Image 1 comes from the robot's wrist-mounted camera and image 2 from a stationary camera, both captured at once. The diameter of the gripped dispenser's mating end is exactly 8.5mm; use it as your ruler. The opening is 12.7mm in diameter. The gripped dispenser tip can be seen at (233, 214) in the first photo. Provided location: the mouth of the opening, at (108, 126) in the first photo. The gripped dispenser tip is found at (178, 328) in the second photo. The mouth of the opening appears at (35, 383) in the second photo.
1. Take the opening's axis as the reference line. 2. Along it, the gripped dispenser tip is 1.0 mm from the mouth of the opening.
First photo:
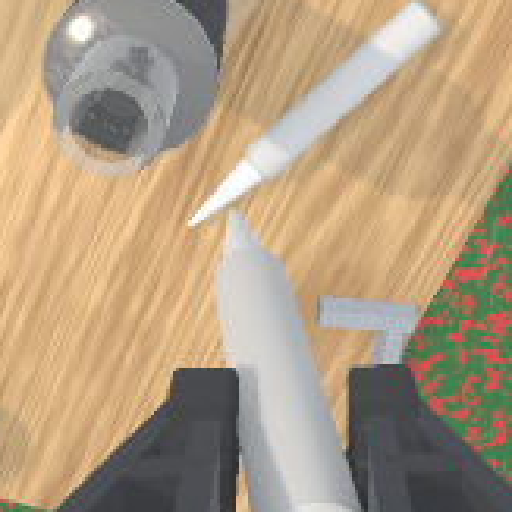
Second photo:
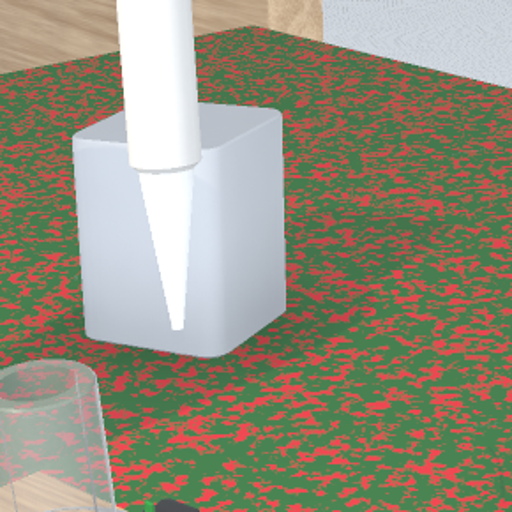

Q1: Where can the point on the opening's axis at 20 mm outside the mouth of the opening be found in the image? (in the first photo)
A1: (90, 166)

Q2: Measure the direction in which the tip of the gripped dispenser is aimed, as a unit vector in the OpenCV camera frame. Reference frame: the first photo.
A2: [-0.19, -0.41, 0.89]

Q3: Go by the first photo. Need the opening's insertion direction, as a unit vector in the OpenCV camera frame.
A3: [-0.08, -0.41, 0.91]

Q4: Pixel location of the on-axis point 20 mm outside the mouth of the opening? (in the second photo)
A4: (15, 260)

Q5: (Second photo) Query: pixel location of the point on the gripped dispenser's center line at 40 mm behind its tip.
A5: (158, 72)

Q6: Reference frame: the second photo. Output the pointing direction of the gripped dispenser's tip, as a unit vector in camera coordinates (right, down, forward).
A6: [0.10, 0.94, 0.33]

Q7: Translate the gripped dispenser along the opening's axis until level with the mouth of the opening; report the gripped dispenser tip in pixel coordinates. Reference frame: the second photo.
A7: (178, 334)

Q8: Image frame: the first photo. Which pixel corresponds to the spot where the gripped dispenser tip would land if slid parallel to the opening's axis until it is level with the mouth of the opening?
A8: (233, 211)

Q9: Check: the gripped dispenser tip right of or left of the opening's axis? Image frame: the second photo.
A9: Right

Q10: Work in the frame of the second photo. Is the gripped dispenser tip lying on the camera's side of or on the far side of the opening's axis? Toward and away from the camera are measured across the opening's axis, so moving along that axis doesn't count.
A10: Far side

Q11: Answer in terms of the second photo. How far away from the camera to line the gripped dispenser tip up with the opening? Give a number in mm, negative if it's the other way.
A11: -11

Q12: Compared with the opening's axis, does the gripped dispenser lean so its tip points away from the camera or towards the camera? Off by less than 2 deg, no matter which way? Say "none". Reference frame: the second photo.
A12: Towards

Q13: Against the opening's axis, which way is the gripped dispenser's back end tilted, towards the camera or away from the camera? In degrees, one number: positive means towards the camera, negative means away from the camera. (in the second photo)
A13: -6

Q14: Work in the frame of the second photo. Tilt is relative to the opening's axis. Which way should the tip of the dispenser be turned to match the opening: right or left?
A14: Right

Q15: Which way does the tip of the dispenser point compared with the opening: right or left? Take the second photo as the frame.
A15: Left

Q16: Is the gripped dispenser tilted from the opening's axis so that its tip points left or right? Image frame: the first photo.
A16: Left
